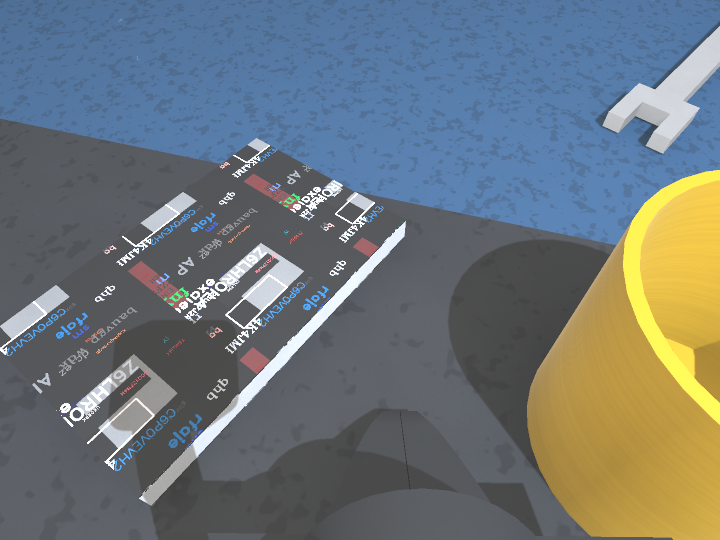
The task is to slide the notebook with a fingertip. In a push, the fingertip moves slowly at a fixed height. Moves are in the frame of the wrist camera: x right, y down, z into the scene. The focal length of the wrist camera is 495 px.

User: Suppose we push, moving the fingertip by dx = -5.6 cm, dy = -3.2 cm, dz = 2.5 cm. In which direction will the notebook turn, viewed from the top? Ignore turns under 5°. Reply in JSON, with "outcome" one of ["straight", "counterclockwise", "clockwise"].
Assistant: {"outcome": "straight"}

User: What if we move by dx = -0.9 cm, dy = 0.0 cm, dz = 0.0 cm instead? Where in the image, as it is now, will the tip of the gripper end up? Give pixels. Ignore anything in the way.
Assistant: [373, 416]

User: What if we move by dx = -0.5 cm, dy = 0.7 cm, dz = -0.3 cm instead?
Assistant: [384, 441]
